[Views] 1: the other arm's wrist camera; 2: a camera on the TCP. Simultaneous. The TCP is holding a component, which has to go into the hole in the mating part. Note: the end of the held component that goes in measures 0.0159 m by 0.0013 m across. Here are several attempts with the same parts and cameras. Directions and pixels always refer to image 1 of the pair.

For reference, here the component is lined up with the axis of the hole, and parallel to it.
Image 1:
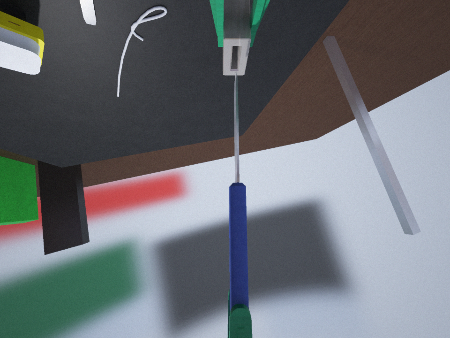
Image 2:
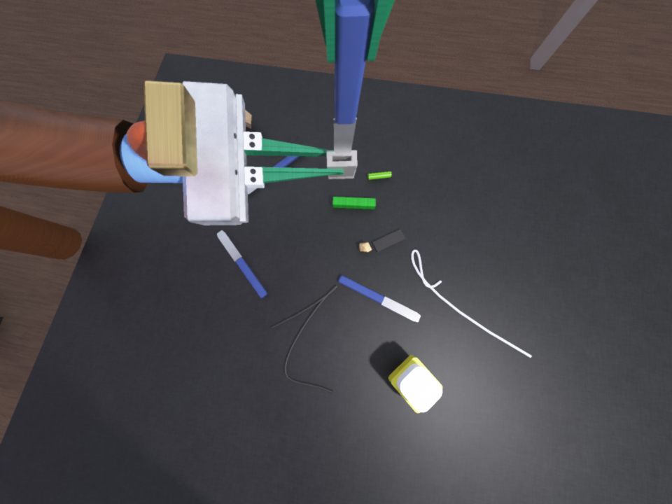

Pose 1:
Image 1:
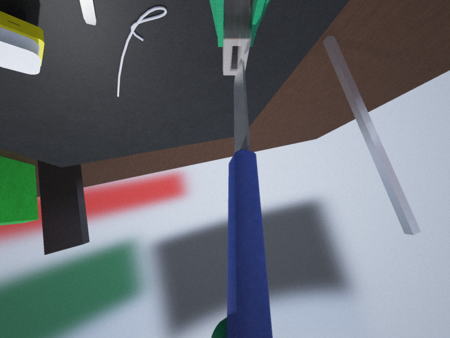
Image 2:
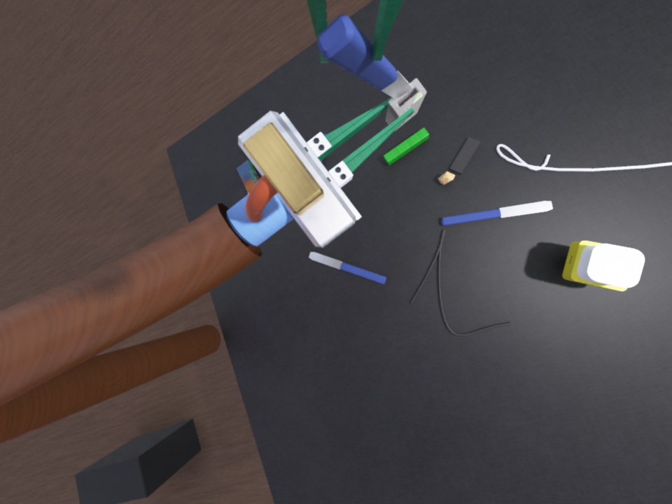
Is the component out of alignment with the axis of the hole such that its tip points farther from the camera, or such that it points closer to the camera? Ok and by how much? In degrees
21 degrees farther
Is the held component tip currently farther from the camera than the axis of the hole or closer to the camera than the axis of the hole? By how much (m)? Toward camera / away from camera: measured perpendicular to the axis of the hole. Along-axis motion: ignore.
0.0031 m closer
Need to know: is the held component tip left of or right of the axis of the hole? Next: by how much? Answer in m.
0.0019 m right
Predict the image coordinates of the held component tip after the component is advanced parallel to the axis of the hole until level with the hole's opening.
(238, 55)
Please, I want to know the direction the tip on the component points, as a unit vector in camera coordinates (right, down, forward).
[0.03, -0.86, 0.51]

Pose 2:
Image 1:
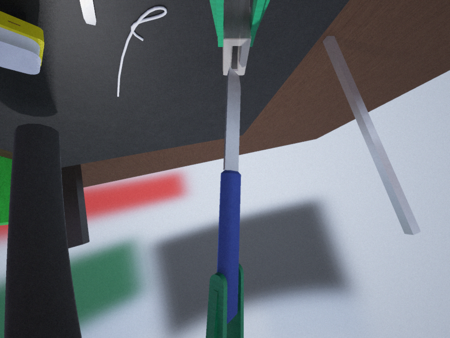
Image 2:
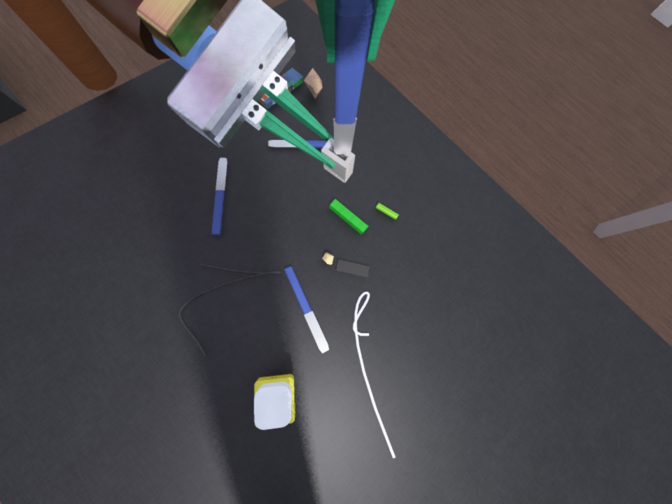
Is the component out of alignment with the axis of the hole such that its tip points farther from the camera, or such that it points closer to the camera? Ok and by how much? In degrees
3 degrees closer
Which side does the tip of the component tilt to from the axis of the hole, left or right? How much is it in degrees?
2 degrees right
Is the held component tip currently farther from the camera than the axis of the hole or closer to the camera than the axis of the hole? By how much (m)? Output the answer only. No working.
0.0051 m farther
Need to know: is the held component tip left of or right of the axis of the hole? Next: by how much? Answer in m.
0.0007 m left
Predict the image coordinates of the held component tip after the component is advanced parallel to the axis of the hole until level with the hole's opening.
(234, 65)
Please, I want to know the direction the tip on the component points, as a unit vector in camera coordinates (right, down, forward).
[0.04, -0.99, 0.11]
